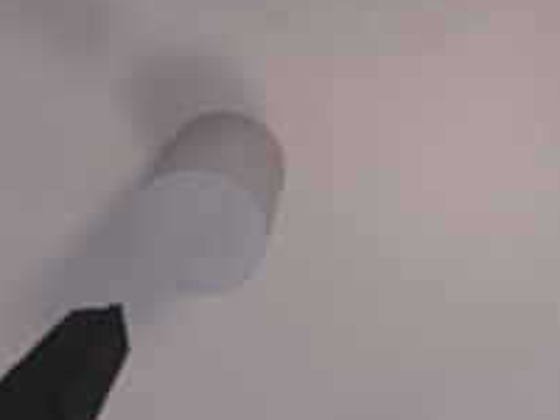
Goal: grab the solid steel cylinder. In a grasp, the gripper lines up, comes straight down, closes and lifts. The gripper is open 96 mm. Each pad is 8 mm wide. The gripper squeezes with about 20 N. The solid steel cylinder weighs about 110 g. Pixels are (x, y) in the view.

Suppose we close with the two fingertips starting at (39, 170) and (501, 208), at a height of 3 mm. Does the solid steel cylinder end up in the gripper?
Yes
